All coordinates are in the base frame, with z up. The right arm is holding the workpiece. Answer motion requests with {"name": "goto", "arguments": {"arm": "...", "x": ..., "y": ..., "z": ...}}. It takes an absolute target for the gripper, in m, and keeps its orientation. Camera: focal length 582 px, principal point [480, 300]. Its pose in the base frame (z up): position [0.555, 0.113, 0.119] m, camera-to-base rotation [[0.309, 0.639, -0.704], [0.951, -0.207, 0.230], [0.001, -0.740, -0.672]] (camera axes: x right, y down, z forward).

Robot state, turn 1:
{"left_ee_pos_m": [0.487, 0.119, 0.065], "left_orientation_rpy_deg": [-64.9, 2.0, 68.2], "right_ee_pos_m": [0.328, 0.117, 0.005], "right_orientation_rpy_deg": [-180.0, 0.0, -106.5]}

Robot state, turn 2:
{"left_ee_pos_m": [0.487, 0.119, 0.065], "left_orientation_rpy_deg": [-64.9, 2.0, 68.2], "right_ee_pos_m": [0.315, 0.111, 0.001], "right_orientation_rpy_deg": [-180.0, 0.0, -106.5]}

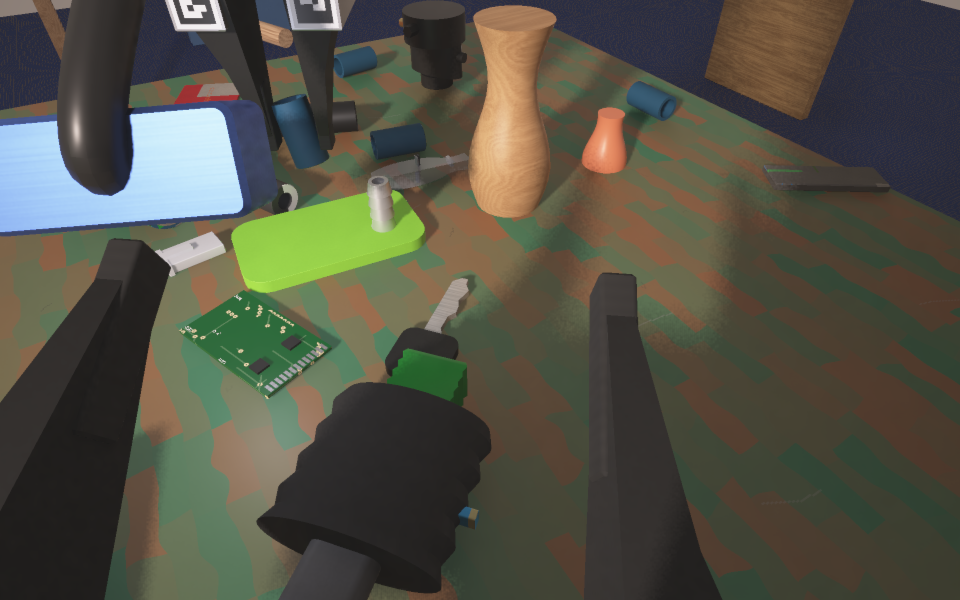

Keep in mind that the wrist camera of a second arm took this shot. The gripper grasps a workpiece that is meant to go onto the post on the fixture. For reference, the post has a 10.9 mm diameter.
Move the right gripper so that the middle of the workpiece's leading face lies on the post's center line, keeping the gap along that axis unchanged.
{"name": "goto", "arguments": {"arm": "right", "x": 0.335, "y": 0.135, "z": 0.001}}
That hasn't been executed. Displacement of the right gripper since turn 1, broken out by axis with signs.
[-0.013, -0.006, -0.004]
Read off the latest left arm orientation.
[-64.9, 2.0, 68.2]
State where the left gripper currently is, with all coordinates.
[0.487, 0.119, 0.065]
